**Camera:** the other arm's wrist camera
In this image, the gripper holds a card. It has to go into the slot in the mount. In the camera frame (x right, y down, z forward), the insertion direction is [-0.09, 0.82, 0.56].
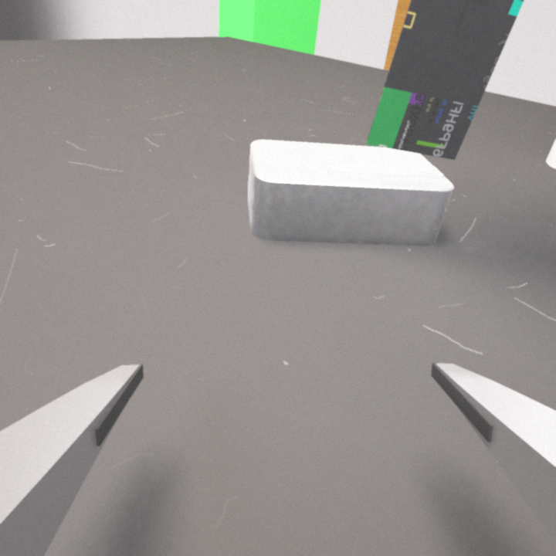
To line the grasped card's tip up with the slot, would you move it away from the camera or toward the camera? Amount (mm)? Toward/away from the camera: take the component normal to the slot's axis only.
away, 9.3 mm

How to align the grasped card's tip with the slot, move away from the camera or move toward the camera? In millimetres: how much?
away, 9.3 mm

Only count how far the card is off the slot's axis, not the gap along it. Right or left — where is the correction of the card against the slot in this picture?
Left

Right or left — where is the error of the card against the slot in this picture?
Right

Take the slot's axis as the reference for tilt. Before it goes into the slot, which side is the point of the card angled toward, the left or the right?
It's angled toward the left.

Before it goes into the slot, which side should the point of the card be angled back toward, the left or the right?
It should be angled back toward the right.

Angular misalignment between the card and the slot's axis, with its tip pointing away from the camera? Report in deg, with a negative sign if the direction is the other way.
-3

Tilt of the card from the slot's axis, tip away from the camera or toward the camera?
toward

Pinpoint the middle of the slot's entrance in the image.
(384, 167)

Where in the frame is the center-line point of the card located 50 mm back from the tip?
(448, 53)

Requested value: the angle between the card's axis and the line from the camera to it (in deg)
77 degrees

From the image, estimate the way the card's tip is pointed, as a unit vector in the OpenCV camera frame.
[-0.20, 0.82, 0.54]

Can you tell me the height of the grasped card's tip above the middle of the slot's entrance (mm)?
14.3 mm

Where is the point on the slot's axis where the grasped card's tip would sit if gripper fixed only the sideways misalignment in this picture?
(390, 143)
